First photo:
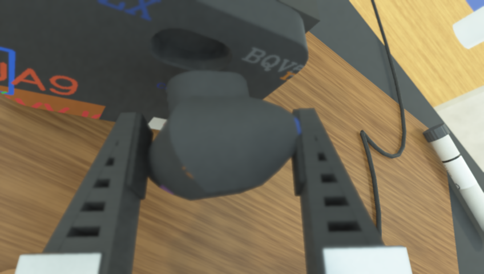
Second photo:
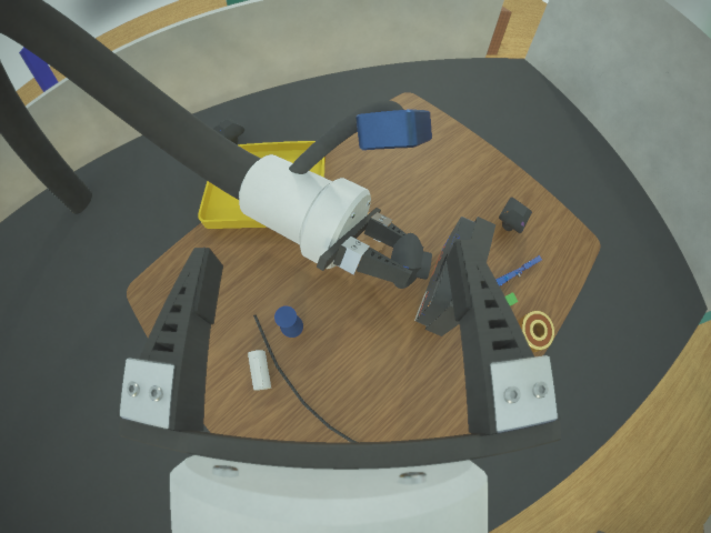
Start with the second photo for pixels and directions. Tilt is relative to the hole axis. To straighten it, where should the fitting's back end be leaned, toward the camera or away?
It should be leaned away from the camera.
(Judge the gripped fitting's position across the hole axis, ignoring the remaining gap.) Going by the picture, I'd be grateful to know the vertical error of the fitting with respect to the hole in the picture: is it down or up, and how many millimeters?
Down, 3.1 mm
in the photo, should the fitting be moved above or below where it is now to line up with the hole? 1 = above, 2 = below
1
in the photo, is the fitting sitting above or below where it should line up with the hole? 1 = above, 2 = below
2
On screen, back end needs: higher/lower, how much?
Higher, 11°
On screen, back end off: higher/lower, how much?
Lower, 11°
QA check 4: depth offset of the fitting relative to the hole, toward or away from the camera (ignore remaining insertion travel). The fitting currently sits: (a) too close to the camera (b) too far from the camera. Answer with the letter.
a
